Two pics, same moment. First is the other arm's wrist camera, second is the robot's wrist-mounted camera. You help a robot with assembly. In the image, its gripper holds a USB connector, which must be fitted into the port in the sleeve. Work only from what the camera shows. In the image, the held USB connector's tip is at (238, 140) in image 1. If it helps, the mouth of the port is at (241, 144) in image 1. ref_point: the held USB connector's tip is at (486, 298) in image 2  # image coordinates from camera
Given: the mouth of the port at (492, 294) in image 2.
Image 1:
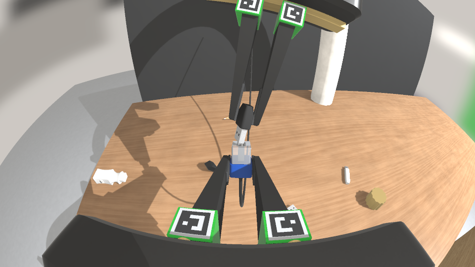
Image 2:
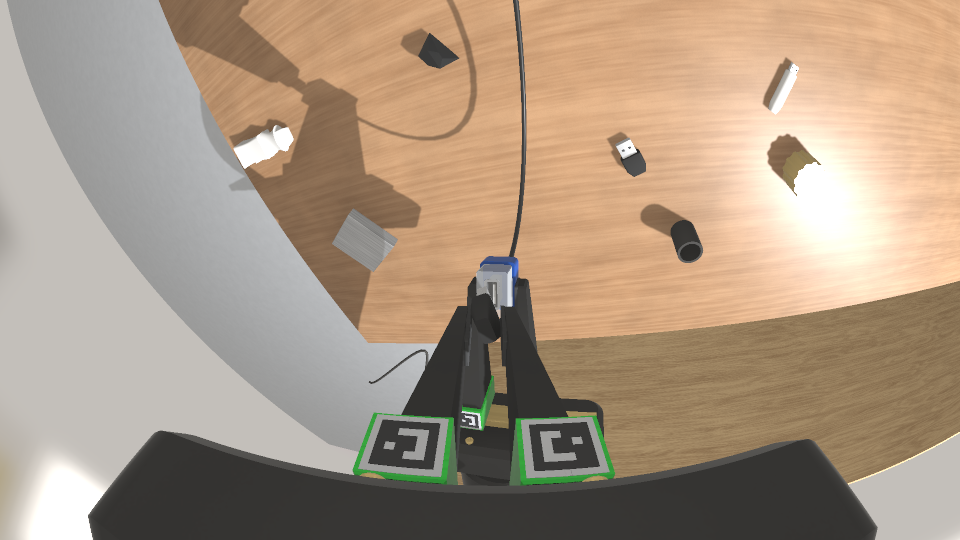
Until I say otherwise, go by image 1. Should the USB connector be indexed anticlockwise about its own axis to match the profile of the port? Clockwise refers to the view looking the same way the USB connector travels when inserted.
No
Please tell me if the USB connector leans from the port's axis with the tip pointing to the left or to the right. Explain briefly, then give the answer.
Tip at (238, 140)
20 mm back along its center line: (244, 116)
If it were straight, that would be at (239, 115)
The difference has a component of 5.7 px to the right
At about 1.3 px/mm, that's 5.7 / 1.3 = 4.4 mm
Its tail end leans asin(4.4 / 20) = 13° that way, so its tip points to the left
So: Left
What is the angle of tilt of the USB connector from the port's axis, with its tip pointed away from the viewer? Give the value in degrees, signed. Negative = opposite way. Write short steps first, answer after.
If it were straight, the USB connector would be seen about 77° from end-on
It's seen about 72° from end-on
Its tail end leans 77 - 72 = 5° toward the viewer, so its tip points away from the viewer
So: 5
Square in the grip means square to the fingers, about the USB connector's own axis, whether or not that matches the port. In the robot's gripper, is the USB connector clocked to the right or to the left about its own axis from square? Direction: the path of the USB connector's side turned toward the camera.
Right
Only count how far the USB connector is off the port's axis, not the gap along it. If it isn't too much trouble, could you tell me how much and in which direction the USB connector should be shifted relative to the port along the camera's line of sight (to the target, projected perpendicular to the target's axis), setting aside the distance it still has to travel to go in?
0.9 mm away from the camera
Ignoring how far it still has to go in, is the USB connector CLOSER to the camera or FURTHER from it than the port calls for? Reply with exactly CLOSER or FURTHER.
CLOSER
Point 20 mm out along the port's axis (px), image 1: (241, 119)
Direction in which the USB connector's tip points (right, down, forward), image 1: [-0.23, 0.93, 0.27]
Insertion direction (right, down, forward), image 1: [-0.01, 0.98, 0.18]
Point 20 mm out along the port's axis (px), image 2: (481, 310)
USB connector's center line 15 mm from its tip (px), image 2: (486, 314)
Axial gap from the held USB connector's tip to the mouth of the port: 3.0 mm
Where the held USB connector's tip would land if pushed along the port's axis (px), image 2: (487, 296)
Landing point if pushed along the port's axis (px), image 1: (238, 144)
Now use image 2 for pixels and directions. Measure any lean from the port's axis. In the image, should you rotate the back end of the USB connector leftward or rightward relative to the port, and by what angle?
Leftward, 13°
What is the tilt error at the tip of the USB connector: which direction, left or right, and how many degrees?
Left, 13°
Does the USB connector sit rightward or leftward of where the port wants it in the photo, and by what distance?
Leftward, 2.0 mm
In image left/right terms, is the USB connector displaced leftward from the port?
Yes
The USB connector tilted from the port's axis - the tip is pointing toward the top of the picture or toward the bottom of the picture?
Up
